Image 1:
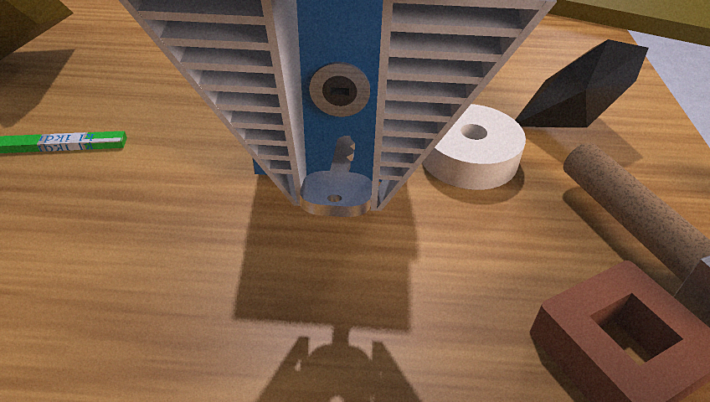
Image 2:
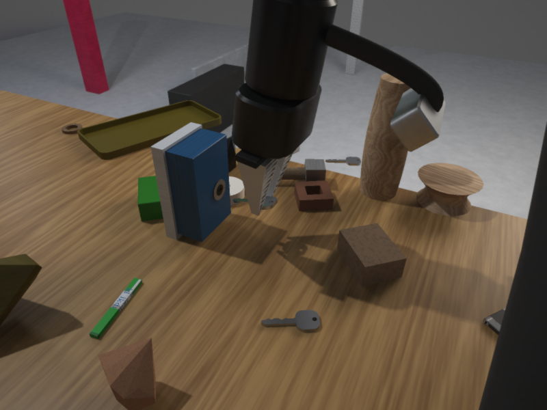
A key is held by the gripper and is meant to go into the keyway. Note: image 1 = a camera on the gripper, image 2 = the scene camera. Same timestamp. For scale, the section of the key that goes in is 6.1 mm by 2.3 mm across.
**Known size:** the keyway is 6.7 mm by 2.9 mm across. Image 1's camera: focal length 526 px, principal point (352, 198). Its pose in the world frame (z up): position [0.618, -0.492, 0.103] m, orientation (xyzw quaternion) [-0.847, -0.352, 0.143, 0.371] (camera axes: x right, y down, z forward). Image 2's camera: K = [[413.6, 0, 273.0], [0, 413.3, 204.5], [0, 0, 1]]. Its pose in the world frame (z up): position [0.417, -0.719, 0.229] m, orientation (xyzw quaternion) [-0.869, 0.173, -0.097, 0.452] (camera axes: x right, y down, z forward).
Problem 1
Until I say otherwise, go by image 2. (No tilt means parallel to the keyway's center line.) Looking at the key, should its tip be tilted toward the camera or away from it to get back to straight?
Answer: toward
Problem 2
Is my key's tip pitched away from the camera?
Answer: Yes.
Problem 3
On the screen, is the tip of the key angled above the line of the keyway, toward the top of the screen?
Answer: No
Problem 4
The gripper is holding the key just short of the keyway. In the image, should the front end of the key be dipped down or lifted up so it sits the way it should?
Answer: up
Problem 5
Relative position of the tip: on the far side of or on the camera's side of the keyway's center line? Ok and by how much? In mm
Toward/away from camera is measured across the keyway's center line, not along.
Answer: 9 mm to the far side
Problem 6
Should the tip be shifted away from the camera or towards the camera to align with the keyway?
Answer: Towards
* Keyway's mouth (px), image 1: (339, 91)
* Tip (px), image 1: (347, 138)
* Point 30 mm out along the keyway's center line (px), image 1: (330, 143)
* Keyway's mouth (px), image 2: (219, 189)
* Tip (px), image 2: (233, 200)
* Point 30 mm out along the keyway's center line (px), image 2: (246, 197)
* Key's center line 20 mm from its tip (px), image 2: (250, 201)
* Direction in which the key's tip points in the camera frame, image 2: [-0.87, -0.08, 0.48]
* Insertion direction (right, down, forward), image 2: [-0.89, -0.26, 0.36]
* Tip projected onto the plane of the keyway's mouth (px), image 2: (222, 196)
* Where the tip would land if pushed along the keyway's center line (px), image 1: (350, 116)
